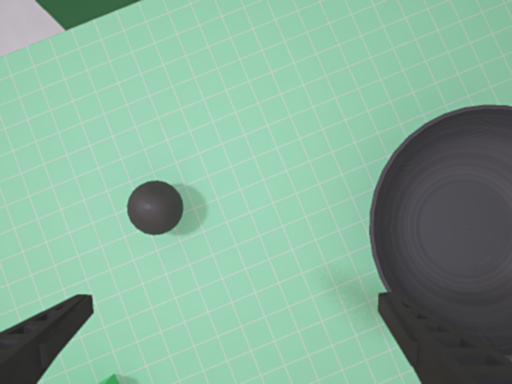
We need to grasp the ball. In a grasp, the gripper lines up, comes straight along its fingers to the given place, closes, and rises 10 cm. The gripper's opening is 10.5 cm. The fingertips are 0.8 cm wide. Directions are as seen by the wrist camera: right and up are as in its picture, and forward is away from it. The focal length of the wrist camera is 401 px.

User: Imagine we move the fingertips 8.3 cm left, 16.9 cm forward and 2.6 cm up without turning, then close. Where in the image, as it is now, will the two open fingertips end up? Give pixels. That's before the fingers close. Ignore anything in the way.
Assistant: (75, 210) and (207, 209)

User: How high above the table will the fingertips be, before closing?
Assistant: 0.7 cm

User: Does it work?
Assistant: Yes

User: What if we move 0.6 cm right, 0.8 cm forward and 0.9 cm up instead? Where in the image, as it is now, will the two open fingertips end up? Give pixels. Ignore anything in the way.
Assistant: (116, 274) and (386, 273)

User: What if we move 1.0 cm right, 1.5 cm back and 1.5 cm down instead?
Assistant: (104, 361) and (420, 360)

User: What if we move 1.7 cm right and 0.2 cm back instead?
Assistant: (136, 304) and (424, 303)

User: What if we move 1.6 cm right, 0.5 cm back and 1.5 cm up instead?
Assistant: (132, 266) and (425, 264)

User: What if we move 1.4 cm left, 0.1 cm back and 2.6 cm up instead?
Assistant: (53, 233) and (338, 231)

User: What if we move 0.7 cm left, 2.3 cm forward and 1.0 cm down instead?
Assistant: (99, 313) and (345, 311)

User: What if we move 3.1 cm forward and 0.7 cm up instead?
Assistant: (121, 268) and (356, 266)
